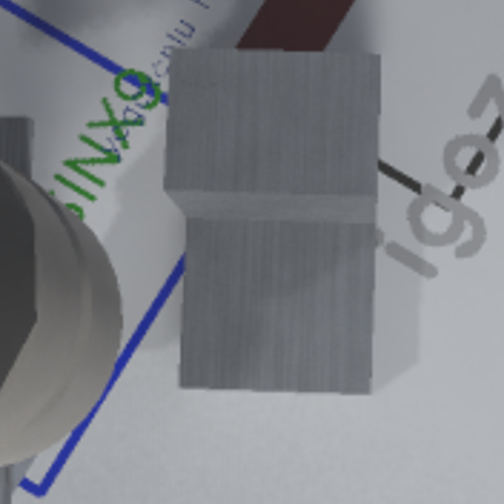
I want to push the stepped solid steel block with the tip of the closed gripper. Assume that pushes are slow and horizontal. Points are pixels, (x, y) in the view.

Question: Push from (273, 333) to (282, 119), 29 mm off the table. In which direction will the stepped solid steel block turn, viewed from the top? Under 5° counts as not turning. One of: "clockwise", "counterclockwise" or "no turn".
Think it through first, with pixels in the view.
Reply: In the view, it goes mostly up.
The center of mass is at (280, 182).
The push's line passes through the center of mass.
Pushing up, through the center of mass, slides it with almost no turn.
Answer: no turn
